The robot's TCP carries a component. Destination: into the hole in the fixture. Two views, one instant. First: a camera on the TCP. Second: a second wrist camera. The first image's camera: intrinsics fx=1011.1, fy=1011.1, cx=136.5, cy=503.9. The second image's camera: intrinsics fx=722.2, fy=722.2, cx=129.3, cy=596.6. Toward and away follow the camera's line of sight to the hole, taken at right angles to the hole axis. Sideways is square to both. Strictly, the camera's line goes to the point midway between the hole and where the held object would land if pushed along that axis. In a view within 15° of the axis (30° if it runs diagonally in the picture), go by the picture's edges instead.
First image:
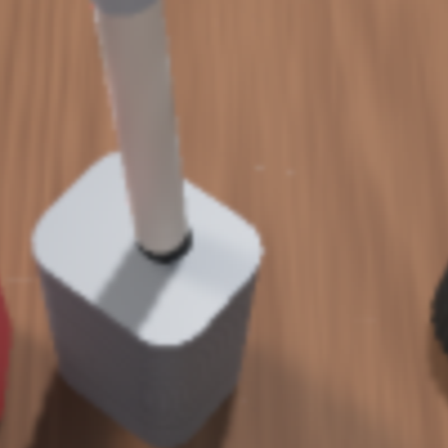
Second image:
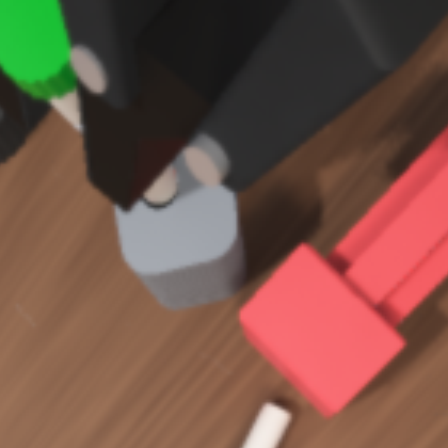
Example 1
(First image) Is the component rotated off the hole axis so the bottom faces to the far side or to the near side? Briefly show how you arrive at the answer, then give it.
Bottom at (161, 233)
30 mm back along its center line: (138, 75)
If it were straight, that would be at (162, 94)
The difference has a component of 21.4 px to the far side
At about 6.58 px/mm, that's 21.4 / 6.58 = 3.3 mm
Its back end leans asin(3.3 / 30) = 6° that way, so its bottom points to the near side
Answer: near side

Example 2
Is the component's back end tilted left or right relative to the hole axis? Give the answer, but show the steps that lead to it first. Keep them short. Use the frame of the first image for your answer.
Bottom at (161, 233)
30 mm back along its center line: (138, 75)
If it were straight, that would be at (162, 94)
The difference has a component of 24.4 px left
At about 8.06 px/mm, that's 24.4 / 8.06 = 3.0 mm
Its back end leans asin(3.0 / 30) = 6° that way, so its bottom points right
Answer: left
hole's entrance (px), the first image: (164, 238)
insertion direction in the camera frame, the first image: [0.02, 0.32, 0.95]
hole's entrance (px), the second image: (158, 187)
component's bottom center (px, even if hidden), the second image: (160, 183)
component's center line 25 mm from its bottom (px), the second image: (138, 156)
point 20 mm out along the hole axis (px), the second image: (141, 149)
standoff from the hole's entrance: 2.1 mm
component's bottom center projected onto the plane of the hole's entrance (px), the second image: (161, 186)
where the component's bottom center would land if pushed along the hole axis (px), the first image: (161, 241)
